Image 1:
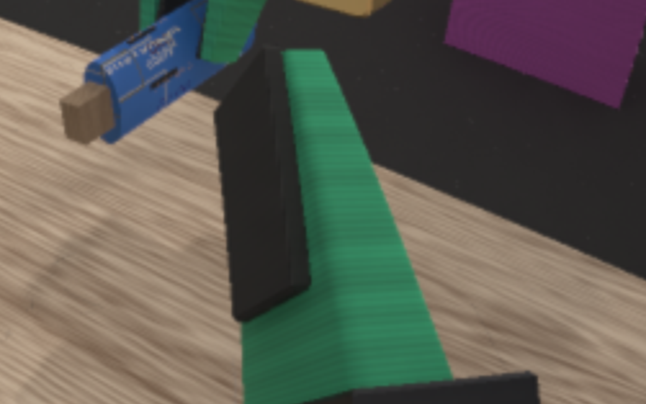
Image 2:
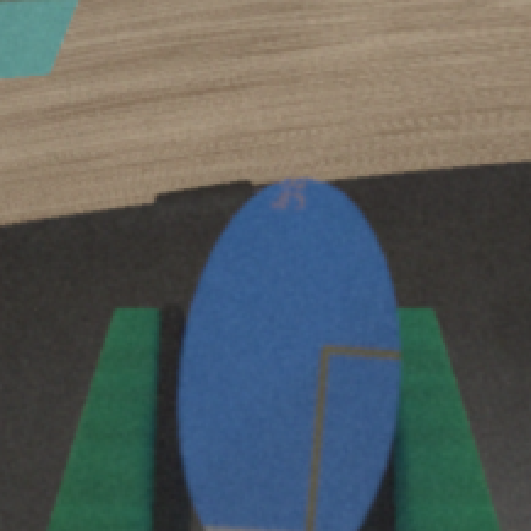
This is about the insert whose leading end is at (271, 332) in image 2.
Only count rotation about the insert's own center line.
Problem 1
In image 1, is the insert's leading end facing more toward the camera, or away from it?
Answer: Toward
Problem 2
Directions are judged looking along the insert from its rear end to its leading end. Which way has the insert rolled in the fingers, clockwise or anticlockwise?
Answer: Clockwise
